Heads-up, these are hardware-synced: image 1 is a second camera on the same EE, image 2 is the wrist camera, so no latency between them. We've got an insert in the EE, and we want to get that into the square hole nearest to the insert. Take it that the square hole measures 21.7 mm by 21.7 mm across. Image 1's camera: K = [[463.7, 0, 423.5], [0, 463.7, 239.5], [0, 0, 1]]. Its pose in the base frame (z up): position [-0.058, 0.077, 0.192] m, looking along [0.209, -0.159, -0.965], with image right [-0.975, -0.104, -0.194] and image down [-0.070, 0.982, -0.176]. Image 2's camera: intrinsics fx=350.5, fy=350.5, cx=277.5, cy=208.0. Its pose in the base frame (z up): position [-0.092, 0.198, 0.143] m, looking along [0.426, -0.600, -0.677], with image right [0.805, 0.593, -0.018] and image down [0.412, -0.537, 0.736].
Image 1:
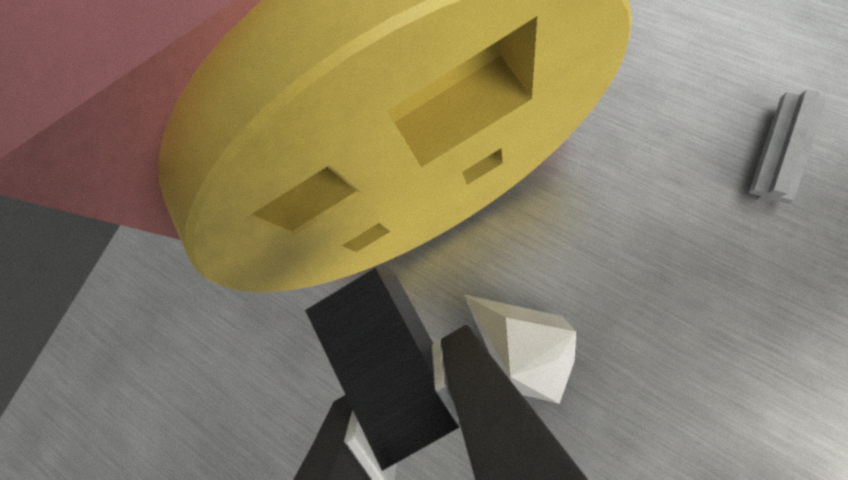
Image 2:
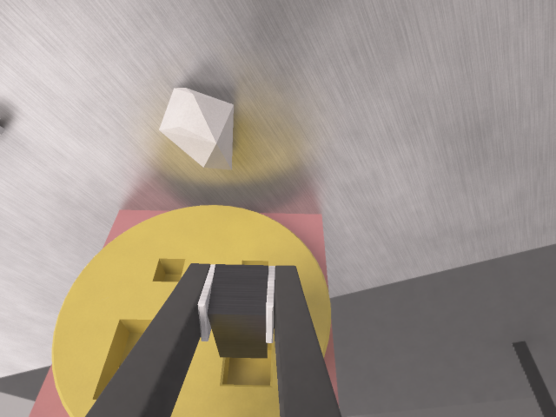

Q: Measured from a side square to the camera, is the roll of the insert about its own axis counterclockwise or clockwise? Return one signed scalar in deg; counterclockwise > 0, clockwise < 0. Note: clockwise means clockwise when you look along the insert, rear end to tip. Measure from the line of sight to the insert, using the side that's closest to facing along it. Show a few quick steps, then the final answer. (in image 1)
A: Across its tip, its midline runs from [321, 311] to [386, 271]
Square to the camera, that would run from [318, 310] to [388, 273]
So it's rolled about 15° counterclockwise
=> 15
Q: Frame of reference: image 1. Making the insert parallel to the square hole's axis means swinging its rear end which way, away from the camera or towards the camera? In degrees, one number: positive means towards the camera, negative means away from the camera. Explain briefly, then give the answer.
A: If it were straight, the insert would be seen about 77° from end-on
It's seen about 77° from end-on
Its rear end leans 77 - 77 = 0°
=> 0
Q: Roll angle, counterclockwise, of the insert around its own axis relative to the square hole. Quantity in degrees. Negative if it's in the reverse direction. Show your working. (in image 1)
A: Across its tip, its midline runs from [321, 311] to [386, 271]
Matched to the square hole, that would run from [321, 311] to [386, 271]
So it's rolled about 0°
=> 0
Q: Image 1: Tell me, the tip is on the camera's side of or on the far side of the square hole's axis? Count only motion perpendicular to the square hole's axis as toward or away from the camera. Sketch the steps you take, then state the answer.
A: Image 1: tip at [354, 291], square hole at [308, 204]
Image 2: tip at [245, 334], square hole at [248, 359]
Let g be the gap along the axis, d the offset away from image 1's camera, and s the offset to the right in image 1
s ≈ 0.1 mm
In image 1 it looks 23.8 mm out along the axis: 0.91 g + 0.42 d = 23.8
In image 2 it looks 9.6 mm out along the axis: 0.34 g + 0.83 d + 0.44 s = 9.6
Solving: g = 25.7 mm, d = 1.0 mm
=> far side
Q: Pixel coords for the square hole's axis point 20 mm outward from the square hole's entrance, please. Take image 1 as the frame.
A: [342, 271]
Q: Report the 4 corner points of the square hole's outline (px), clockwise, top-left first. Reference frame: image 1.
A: [250, 217], [327, 168], [358, 194], [293, 234]
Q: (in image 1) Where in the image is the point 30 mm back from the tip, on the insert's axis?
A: [412, 404]
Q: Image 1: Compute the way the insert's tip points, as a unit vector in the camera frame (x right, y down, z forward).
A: [-0.48, -0.84, 0.25]
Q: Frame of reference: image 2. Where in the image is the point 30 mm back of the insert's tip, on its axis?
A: [240, 299]
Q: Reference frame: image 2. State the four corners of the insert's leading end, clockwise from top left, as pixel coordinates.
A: [225, 312], [269, 313], [267, 358], [219, 357]
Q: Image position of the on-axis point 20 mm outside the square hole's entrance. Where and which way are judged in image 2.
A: [245, 342]
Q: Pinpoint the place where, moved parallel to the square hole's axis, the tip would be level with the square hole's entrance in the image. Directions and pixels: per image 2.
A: [248, 357]
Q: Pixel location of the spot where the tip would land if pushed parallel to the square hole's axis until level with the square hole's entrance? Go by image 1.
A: [310, 206]
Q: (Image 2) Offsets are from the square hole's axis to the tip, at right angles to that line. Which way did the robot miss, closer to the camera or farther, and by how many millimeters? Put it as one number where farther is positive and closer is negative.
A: +1.1 mm
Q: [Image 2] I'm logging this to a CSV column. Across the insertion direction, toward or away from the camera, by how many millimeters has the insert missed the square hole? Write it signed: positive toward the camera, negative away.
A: -1.1
